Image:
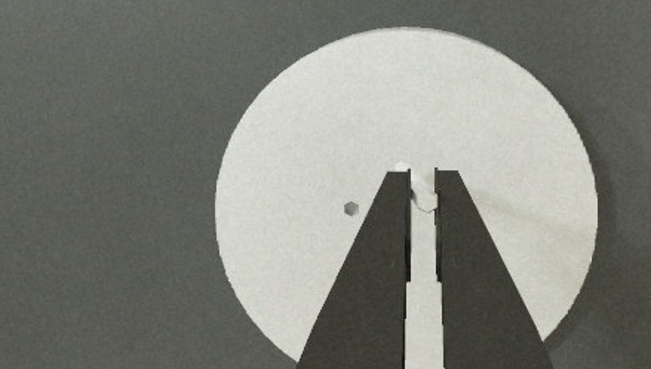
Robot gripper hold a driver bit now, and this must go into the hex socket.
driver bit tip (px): [401, 168]
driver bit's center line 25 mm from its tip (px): [410, 179]
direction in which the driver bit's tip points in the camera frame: [-0.10, -0.18, 0.98]
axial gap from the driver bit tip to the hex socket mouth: 11.1 mm
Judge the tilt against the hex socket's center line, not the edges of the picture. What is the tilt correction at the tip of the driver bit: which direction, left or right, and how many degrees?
Right, 6°
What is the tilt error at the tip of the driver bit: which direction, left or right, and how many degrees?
Left, 6°
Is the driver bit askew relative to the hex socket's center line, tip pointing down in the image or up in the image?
down
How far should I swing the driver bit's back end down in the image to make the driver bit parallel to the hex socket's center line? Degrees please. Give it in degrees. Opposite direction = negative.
8
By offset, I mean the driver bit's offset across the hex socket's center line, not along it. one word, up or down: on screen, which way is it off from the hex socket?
up
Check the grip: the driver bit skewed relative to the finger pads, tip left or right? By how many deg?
left, 6°
